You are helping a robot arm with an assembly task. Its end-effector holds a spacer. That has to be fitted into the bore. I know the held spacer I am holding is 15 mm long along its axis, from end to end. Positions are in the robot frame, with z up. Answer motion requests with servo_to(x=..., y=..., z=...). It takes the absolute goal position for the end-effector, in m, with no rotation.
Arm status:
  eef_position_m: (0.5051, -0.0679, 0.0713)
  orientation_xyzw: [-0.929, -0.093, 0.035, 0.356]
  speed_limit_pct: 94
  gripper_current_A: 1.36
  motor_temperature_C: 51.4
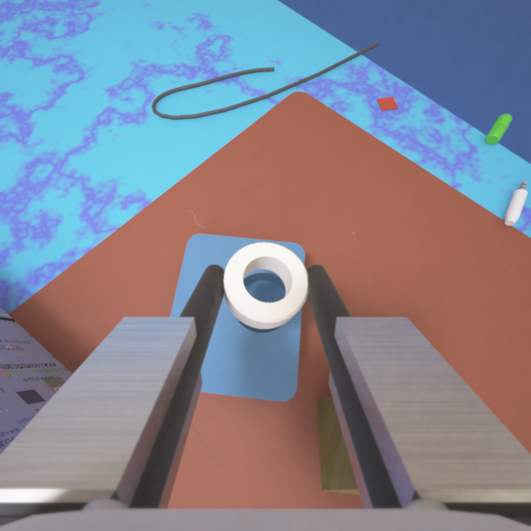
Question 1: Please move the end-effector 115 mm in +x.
servo_to(x=0.6201, y=-0.0679, z=0.0713)
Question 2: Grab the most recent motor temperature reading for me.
51.4 C
